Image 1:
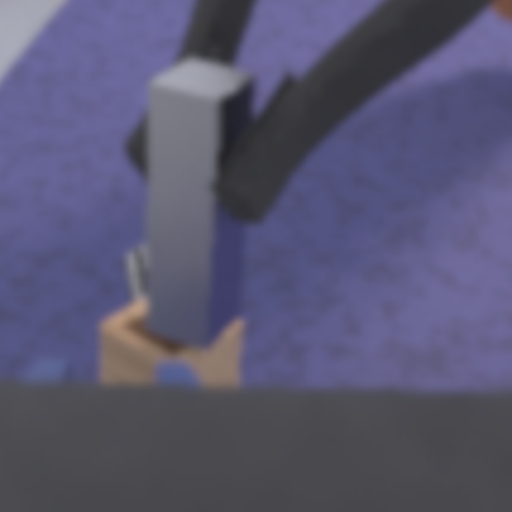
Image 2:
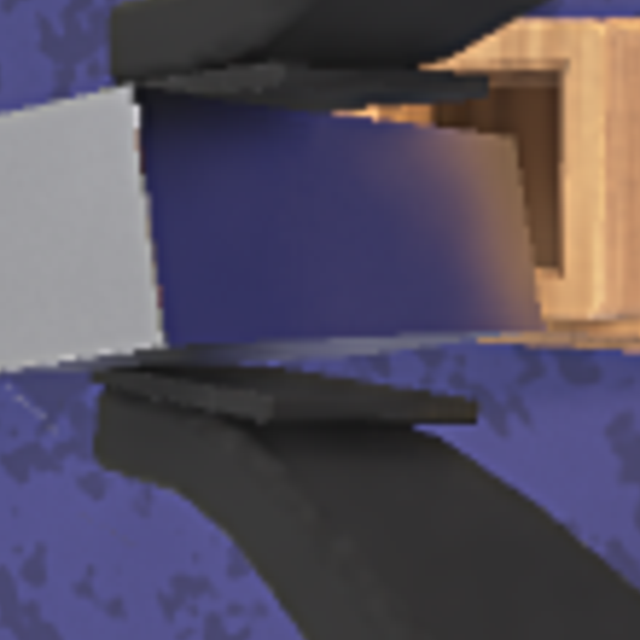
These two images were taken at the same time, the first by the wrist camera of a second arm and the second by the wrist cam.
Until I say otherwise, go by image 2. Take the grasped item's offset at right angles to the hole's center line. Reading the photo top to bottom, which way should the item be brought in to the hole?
Toward the top
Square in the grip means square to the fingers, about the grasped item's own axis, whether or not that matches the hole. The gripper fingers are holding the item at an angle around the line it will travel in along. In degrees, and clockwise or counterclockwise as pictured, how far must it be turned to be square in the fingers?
11 degrees, clockwise
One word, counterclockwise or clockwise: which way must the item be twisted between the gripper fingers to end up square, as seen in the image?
clockwise
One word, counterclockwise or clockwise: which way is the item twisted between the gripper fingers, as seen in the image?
counterclockwise
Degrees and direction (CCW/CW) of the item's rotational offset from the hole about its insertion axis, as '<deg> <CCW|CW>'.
11 CCW
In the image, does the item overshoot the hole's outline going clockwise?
No.
